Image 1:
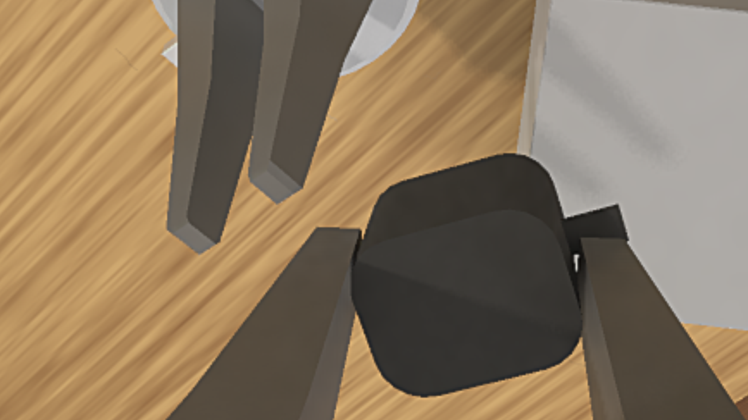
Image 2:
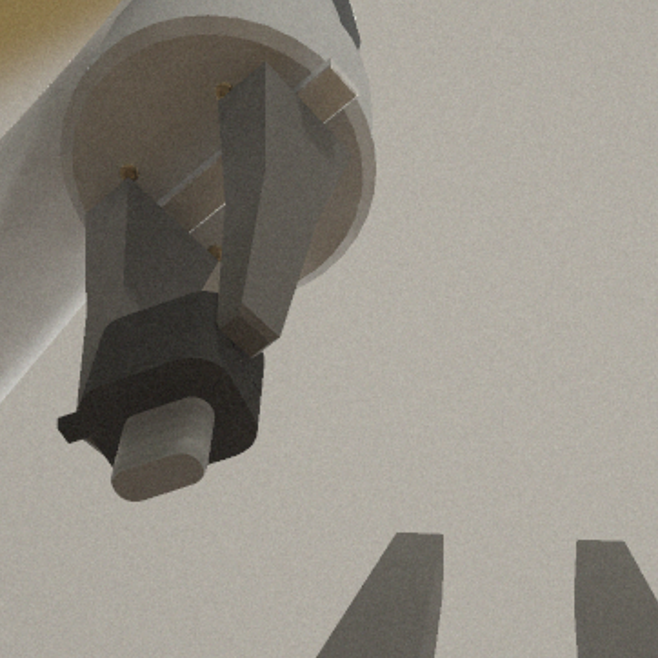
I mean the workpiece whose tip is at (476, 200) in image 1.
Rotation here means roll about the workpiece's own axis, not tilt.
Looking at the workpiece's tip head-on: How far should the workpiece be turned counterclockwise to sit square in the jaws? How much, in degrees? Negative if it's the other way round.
19
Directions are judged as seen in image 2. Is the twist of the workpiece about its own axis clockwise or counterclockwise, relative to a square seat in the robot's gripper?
clockwise
